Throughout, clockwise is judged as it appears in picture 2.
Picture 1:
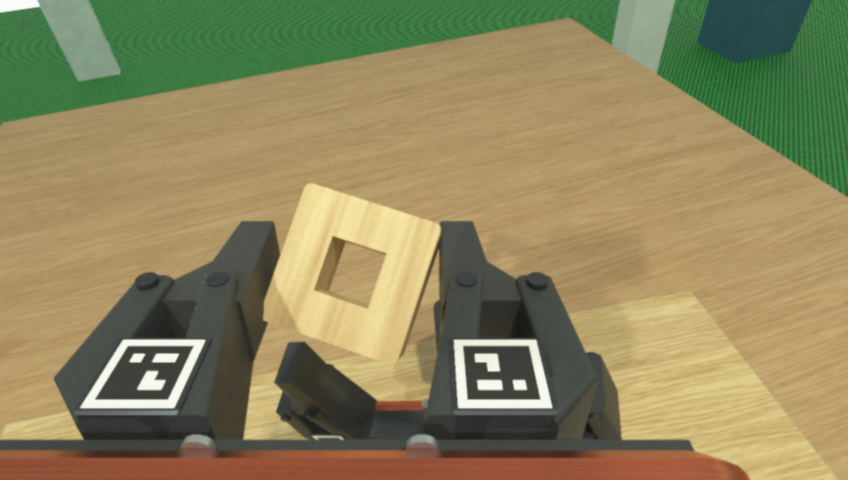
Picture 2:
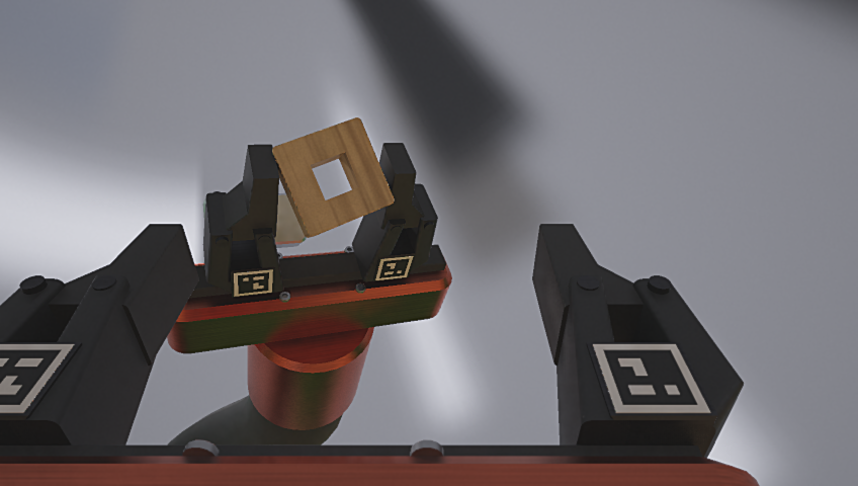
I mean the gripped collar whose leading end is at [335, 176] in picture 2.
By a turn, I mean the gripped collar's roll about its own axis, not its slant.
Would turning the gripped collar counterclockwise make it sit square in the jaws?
no

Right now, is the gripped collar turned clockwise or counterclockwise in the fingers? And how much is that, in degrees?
18° counterclockwise
